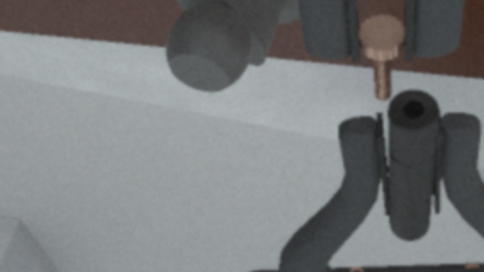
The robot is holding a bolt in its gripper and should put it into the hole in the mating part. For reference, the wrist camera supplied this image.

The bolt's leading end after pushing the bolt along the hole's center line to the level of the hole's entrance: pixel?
(383, 94)
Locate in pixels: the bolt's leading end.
(383, 94)
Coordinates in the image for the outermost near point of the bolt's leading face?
(383, 101)
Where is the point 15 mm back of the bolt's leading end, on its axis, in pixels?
(381, 39)
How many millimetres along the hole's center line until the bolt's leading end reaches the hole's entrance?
0.2 mm
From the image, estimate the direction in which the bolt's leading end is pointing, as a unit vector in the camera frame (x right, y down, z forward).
[0.03, 0.56, 0.83]
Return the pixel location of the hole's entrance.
(413, 109)
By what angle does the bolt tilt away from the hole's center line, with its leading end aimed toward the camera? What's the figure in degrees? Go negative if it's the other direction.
0
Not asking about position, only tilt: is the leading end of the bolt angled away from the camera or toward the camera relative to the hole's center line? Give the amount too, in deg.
0 deg
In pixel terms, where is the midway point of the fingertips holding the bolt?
(382, 48)
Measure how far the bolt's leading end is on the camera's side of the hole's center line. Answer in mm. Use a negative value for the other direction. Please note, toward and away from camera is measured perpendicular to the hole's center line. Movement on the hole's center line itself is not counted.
-2.9
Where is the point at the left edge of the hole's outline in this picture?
(402, 109)
